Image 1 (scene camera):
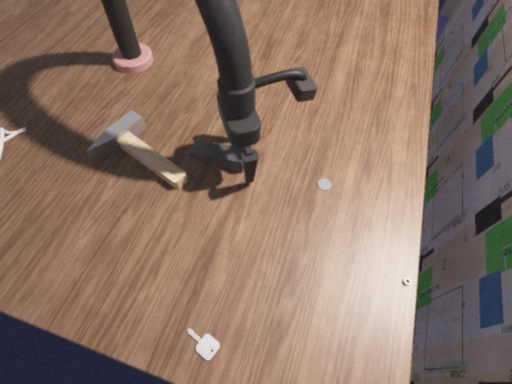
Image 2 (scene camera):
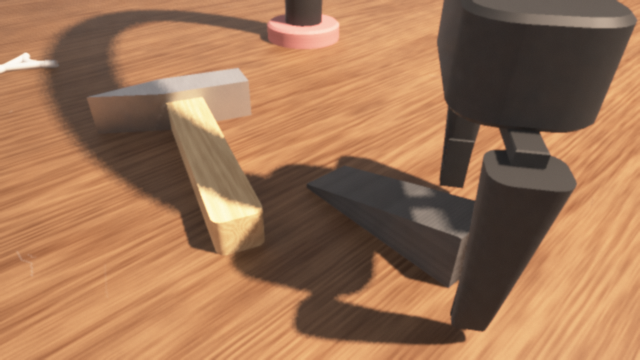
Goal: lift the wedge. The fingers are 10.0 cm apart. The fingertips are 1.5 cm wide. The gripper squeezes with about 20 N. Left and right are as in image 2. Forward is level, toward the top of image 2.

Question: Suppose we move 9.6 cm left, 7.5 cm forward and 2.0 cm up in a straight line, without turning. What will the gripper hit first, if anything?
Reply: Nothing
